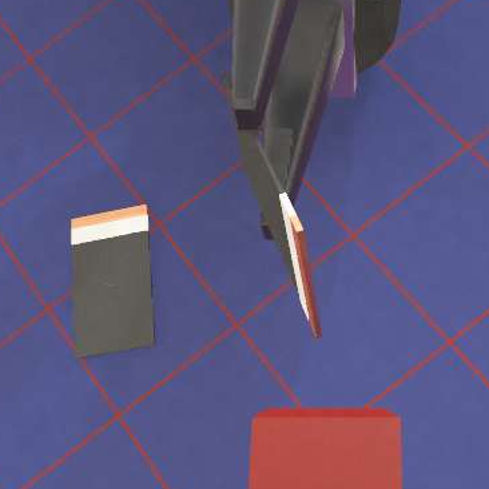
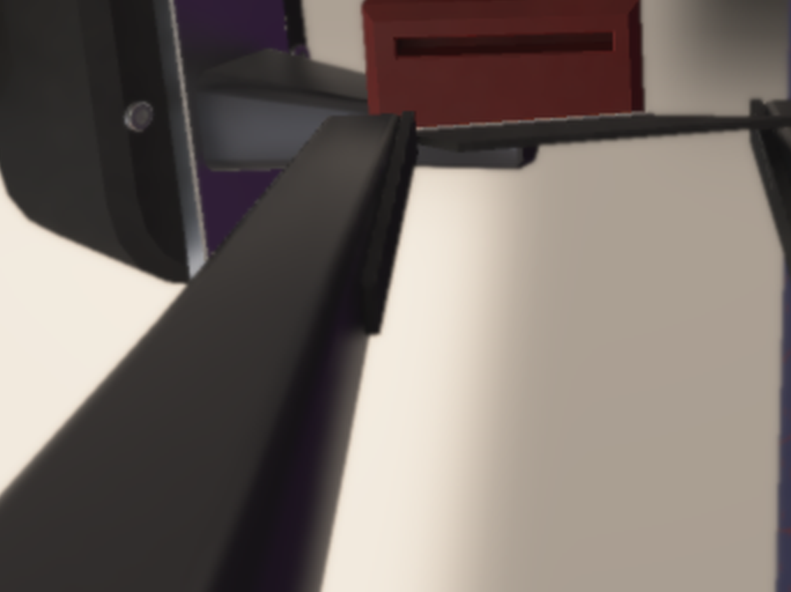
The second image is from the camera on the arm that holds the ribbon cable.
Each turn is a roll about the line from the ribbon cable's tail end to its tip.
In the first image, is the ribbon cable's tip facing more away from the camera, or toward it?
toward
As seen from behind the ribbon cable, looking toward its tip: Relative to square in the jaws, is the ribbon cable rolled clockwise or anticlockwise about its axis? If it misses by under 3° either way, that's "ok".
ok
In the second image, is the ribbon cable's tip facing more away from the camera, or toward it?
away
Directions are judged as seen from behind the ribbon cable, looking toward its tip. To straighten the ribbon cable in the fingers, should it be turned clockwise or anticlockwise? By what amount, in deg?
clockwise, 1.8°
